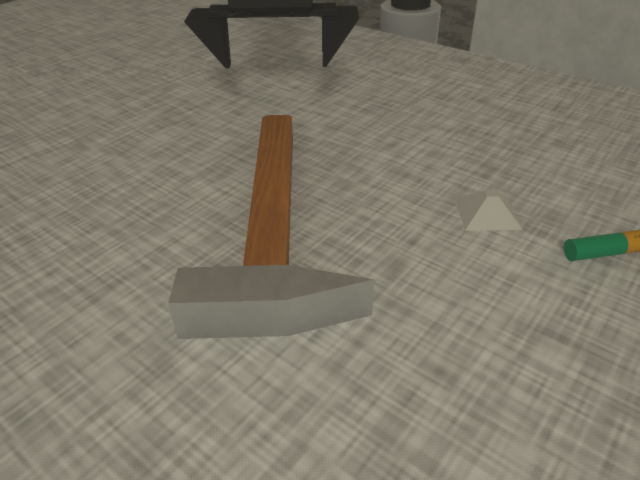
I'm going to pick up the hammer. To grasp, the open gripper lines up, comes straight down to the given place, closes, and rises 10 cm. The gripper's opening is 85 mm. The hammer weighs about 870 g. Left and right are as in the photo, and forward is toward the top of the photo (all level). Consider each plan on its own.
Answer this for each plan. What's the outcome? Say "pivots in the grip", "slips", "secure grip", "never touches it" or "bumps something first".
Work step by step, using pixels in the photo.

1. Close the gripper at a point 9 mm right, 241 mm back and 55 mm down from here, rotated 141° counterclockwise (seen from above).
Open fingertips: [226, 264] and [323, 321]
Their height above the table: 19 mm
Way in: clear.
The fingers overlap it by 13 mm from their tips.
They meet a corner or a slope.
That's too steep for friction to hold.
Answer: slips

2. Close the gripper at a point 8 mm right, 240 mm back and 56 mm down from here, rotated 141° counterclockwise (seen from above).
Open fingertips: [226, 265] and [322, 322]
Their height above the table: 18 mm
Way in: clear.
The fingers overlap it by 14 mm from their tips.
They meet a corner or a slope.
That's too steep for friction to hold.
Answer: slips
